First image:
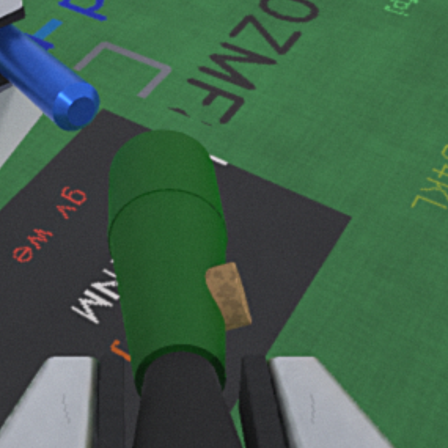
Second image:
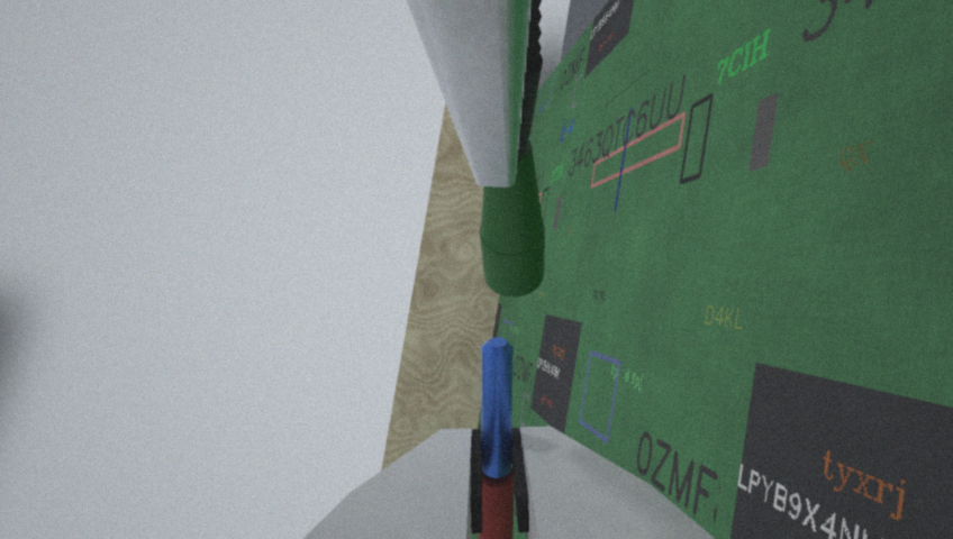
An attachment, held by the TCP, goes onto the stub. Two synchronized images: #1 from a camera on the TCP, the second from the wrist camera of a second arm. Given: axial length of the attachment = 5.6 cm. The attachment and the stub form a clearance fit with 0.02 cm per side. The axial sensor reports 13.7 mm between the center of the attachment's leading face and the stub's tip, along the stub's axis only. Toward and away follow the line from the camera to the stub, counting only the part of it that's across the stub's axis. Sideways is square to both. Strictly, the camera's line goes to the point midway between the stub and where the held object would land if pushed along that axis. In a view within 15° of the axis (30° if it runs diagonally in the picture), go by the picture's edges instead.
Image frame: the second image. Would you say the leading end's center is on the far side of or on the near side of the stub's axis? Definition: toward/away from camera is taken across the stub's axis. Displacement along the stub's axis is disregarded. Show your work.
The second image: leading end at (513, 273), stub at (497, 342)
The first image: leading end at (161, 175), stub at (81, 111)
Let g be the gap along the axis, d the offset away from the second image's camera, and s the offset to the right in the second image
s ≈ 3.1 mm
In the second image it looks 13.3 mm out along the axis: 0.87 g + 0.49 d - 0.01 s = 13.3
In the first image it looks -0.4 mm across the axis (down is positive): -0.8 d + 0.61 s = -0.4
Solving: g = 13.7 mm, d = 2.9 mm
Answer: far side
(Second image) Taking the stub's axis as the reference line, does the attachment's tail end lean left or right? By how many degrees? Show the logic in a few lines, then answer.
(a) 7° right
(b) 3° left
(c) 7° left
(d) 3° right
Leading end at (513, 273)
20 mm back along its center line: (510, 200)
If it were straight, that would be at (515, 172)
The difference has a component of 5.0 px left
At about 5.7 px/mm, that's 5.0 / 5.7 = 0.9 mm
Its tail end leans asin(0.9 / 20) = 3° that way, so its leading end points right
Answer: b
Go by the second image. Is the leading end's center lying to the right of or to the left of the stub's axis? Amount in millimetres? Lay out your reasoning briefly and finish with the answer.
Leading end at (513, 273), stub at (497, 342)
Gap along the axis ≈ 13.7 mm
Pushed straight on, it lands at (512, 335)
Its miss has a component of 15.3 px right
Scale that way ≈ 4.95 px/mm
Offset = 15.3 / 4.95 = 3.1 mm
Answer: 3.1 mm right
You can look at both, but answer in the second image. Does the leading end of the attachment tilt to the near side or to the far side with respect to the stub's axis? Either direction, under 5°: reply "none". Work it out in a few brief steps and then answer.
If it were straight, the attachment would be seen about 67° from end-on
It's seen about 38° from end-on
Its tail end leans 67 - 38 = 29° to the near side, so its leading end points to the far side
Answer: far side
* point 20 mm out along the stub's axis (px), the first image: (169, 185)
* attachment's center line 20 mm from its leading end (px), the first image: (171, 287)
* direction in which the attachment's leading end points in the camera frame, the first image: [0.00, -0.39, 0.92]
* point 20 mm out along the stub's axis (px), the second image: (498, 248)
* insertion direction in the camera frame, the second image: [0.01, 0.93, 0.37]
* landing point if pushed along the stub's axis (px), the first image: (103, 126)
